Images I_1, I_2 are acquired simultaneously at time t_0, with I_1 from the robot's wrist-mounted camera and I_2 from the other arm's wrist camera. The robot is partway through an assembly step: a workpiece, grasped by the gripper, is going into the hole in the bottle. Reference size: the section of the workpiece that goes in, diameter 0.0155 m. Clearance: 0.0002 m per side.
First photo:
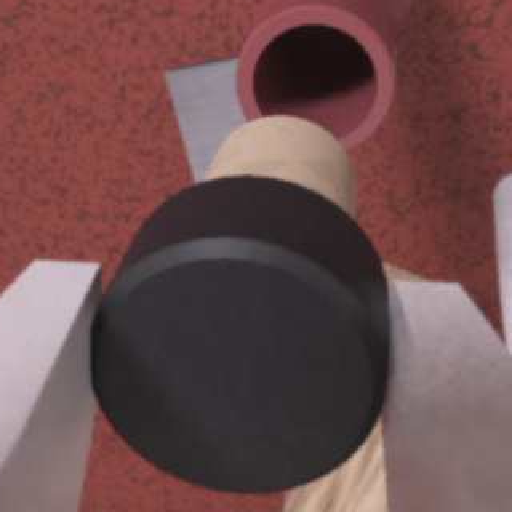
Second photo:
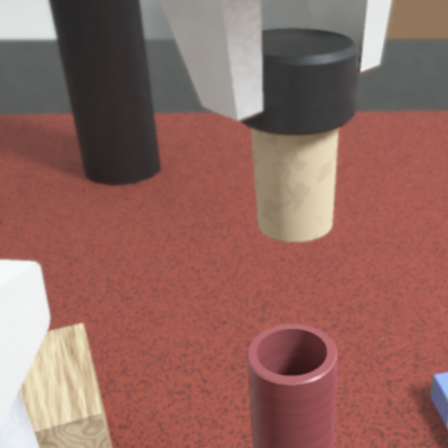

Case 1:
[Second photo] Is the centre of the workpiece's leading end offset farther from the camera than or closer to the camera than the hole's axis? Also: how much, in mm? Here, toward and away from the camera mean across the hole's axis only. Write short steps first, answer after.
The second photo: tip at (295, 222), hole at (292, 351)
The first photo: tip at (282, 184), hole at (314, 85)
Let g be the gap along the axis, d the offset away from the second photo's camera, and s the offset to the right in the second photo
s ≈ 0.9 mm
In the second photo it looks 24.8 mm out along the axis: 0.75 g + 0.66 d = 24.8
In the first photo it looks 10.2 mm out along the axis: 0.32 g + 0.81 d - 0.49 s = 10.2
Solving: g = 33.0 mm, d = 0.1 mm
=> 0.1 mm farther
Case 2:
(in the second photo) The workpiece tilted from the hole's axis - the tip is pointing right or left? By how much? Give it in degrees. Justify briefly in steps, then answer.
Tip at (295, 222)
30 mm back along its center line: (294, 69)
If it were straight, that would be at (294, 69)
The difference has a component of 0.0 px left
At about 5.87 px/mm, that's 0.0 / 5.87 = 0.0 mm
Its rear end leans asin(0.0 / 30) = 0° that way
=> 0°
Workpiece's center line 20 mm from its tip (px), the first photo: (258, 281)
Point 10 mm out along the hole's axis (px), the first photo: (308, 111)
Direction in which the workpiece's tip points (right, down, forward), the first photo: [0.12, -0.43, 0.89]
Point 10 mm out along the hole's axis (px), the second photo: (291, 315)
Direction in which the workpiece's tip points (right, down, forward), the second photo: [-0.01, 0.85, 0.53]
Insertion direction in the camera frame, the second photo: [-0.01, 0.85, 0.53]
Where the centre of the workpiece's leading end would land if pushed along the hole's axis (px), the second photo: (296, 350)
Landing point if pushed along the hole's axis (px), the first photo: (308, 81)
